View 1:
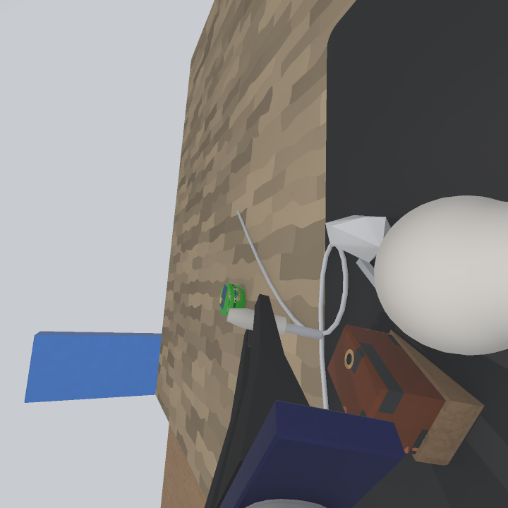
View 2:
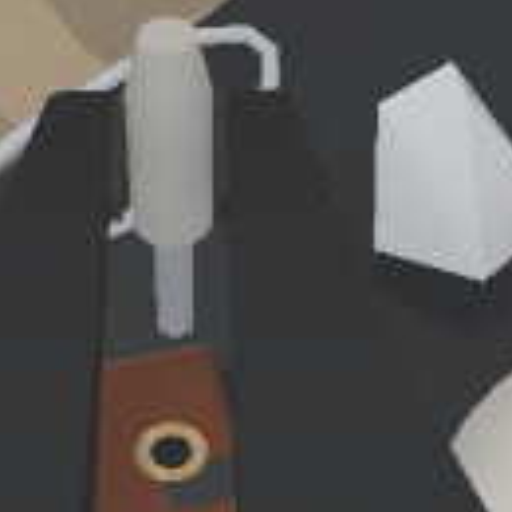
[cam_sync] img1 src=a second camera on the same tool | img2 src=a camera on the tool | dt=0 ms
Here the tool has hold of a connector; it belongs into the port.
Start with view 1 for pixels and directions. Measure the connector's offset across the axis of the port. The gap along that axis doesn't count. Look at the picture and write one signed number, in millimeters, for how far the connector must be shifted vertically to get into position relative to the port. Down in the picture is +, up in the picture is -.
+7 mm
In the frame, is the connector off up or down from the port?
up
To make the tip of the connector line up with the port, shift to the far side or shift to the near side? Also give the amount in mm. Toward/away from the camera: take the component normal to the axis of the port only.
7 mm to the near side
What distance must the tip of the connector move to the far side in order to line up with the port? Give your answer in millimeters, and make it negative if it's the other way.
-7
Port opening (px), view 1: (349, 359)
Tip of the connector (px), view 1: (321, 335)
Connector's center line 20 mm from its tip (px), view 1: (278, 325)
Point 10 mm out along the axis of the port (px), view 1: (327, 354)
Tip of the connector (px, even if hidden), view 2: (175, 326)
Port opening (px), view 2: (171, 451)
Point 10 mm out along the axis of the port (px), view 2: (168, 401)
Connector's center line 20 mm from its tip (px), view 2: (171, 203)
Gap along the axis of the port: 11 mm
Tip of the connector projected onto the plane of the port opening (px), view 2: (178, 382)
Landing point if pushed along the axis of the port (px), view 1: (344, 340)
